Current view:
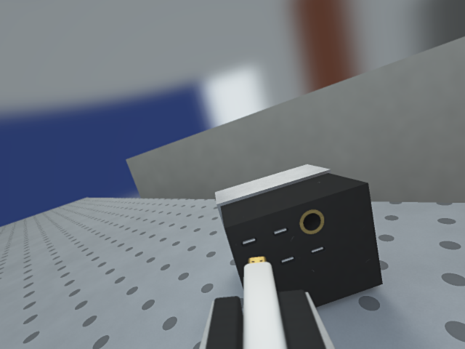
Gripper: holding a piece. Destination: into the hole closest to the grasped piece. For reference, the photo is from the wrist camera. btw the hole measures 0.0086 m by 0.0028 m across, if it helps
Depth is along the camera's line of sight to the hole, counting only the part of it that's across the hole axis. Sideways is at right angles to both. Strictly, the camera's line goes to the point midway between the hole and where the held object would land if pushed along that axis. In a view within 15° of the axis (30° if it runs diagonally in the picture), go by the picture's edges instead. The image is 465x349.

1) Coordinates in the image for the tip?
[257, 259]

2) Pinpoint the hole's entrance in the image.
[249, 242]

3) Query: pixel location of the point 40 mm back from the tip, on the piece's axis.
[264, 346]

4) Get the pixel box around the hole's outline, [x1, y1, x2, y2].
[241, 238, 257, 246]

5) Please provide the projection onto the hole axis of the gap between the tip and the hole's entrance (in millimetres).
14.5 mm

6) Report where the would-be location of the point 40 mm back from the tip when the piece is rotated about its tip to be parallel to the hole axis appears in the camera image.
[290, 339]

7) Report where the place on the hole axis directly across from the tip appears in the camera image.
[255, 256]

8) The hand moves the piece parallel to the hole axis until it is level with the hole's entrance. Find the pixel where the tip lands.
[250, 244]
